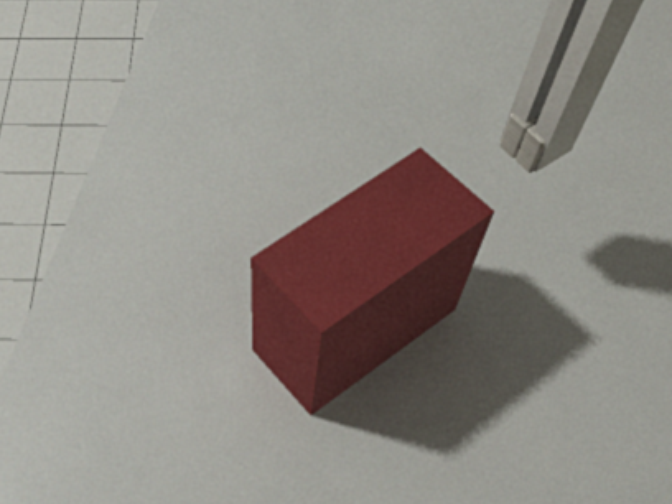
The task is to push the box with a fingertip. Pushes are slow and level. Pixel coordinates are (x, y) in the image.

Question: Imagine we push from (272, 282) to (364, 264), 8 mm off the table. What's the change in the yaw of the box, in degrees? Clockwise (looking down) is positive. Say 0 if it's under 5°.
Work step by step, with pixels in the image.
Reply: In the image, it goes mostly right.
The center of mass is at (363, 286). Projected to the push's height, it's at (357, 318).
The push's line passes above the center of mass.
Pushing right, above the center of mass, turns it clockwise.
Answer: 12
